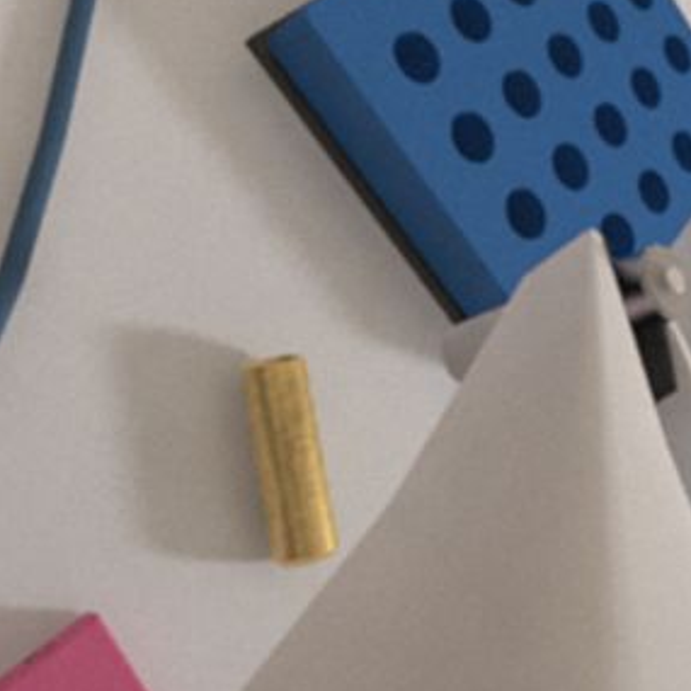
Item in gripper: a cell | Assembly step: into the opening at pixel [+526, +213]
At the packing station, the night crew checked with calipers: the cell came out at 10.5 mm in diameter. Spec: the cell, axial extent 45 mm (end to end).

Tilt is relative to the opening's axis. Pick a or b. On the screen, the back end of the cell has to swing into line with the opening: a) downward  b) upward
a
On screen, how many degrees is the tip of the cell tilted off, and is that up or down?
4°, down
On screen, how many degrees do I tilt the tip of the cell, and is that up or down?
4°, up
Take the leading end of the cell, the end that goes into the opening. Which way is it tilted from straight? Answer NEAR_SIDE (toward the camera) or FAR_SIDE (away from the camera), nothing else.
NEAR_SIDE
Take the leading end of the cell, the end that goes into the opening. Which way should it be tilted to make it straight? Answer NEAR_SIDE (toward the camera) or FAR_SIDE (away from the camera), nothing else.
FAR_SIDE
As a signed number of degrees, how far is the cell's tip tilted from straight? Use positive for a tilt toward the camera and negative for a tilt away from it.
+3°
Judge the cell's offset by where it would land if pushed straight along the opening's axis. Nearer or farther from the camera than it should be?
nearer
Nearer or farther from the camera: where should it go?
farther
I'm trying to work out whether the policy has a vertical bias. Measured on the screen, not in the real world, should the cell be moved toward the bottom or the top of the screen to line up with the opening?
Top
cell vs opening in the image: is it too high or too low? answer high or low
low
